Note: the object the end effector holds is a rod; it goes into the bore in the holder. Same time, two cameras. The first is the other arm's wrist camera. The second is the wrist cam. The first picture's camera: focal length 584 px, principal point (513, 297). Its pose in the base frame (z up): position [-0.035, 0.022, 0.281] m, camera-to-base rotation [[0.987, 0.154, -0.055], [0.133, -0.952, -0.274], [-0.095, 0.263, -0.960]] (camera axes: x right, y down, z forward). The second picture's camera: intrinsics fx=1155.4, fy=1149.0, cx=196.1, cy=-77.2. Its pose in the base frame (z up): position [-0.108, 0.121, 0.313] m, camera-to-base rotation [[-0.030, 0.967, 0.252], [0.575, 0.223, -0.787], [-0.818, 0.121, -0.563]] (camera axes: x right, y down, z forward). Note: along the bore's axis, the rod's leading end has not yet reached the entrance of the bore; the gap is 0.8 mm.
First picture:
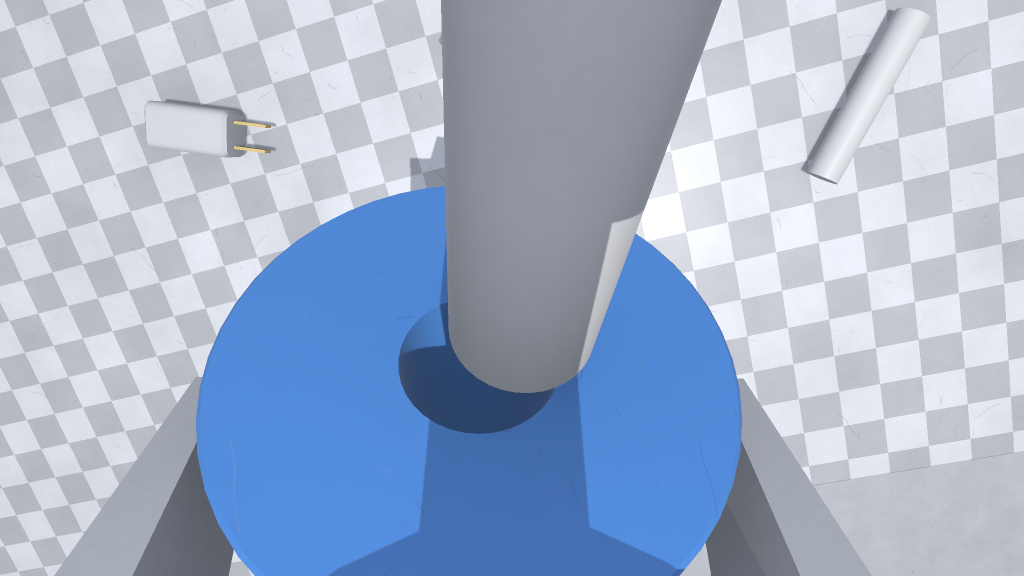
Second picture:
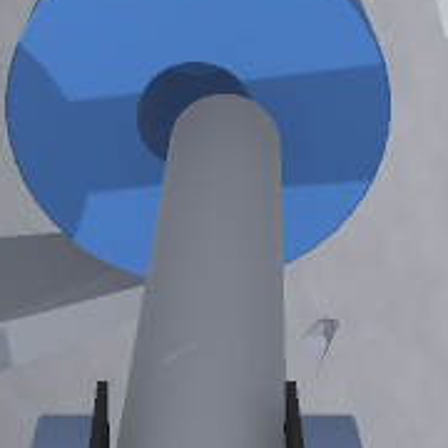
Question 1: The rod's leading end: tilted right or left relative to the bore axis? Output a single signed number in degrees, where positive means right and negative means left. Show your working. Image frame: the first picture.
Leading end at (522, 326)
30 mm back along its center line: (563, 76)
If it were straight, that would be at (551, 61)
The difference has a component of 12.1 px right
At about 15.28 px/mm, that's 12.1 / 15.28 = 0.8 mm
Its rear end leans asin(0.8 / 30) = 2° that way, so its leading end points left
Answer: -2
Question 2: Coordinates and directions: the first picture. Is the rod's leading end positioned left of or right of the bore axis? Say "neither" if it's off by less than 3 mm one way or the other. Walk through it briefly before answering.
Leading end at (522, 326), bore at (479, 359)
Gap along the axis ≈ 0.8 mm
Pushed straight in, it lands at (521, 331)
Its miss has a component of 39.8 px right
Scale that way ≈ 9.51 px/mm
Offset = 39.8 / 9.51 = 4.2 mm
Answer: Right
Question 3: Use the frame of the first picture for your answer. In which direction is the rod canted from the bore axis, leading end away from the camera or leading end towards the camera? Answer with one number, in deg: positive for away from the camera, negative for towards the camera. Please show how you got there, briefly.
If it were straight, the rod would be seen about 36° from end-on
It's seen about 33° from end-on
Its rear end leans 36 - 33 = 3° towards the camera, so its leading end points away from the camera
Answer: +3
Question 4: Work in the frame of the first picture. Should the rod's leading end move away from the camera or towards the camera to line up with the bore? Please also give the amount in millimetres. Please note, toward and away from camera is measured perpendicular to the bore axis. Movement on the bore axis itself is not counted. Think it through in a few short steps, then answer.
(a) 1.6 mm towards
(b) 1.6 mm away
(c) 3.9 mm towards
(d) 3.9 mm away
The first picture: leading end at (522, 326), bore at (479, 359)
The second picture: leading end at (225, 144), bore at (195, 116)
Let g be the gap along the axis, d the offset away from the first picture's camera, and s the offset to the right in the first picture
s ≈ 4.2 mm
In the first picture it looks 3.5 mm out along the axis: 0.54 g + 0.84 d - 0.05 s = 3.5
In the second picture it looks 4.3 mm across the axis (right is positive): 1.0 d + 0.1 s = 4.3
Solving: g = 0.8 mm, d = 3.9 mm
Answer: c
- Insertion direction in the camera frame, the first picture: [-0.05, 0.62, 0.78]
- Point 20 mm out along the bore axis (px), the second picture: (194, 183)
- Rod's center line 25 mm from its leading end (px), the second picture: (218, 240)
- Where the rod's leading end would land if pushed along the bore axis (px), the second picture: (225, 141)
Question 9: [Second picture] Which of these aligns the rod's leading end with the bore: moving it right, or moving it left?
Left
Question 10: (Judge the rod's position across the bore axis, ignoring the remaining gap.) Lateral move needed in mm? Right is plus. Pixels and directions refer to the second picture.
-4.2 mm
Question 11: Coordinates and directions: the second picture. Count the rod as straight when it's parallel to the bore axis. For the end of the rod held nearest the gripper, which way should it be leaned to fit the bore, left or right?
right
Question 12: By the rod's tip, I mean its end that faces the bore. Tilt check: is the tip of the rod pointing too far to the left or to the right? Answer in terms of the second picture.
right
